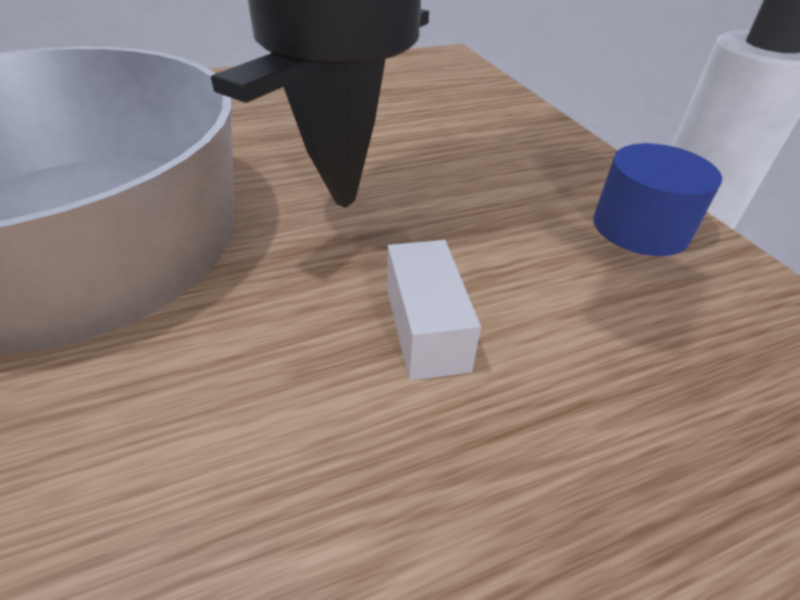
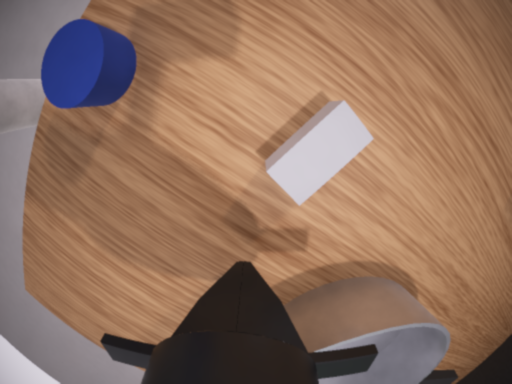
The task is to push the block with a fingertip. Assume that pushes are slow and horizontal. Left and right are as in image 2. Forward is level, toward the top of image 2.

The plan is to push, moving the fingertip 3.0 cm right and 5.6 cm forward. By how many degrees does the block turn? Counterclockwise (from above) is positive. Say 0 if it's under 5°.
0

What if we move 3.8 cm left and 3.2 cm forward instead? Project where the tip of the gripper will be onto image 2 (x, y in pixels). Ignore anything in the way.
(179, 217)

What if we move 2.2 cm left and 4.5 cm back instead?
(216, 310)

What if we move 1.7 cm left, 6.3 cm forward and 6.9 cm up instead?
(163, 225)

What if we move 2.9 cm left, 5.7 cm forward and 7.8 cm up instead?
(114, 259)
